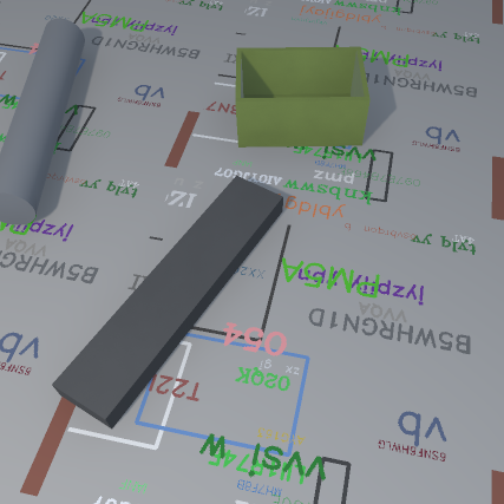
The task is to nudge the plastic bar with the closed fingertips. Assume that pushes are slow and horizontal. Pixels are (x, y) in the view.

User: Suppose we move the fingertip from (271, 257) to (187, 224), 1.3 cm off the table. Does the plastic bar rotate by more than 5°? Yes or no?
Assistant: Yes
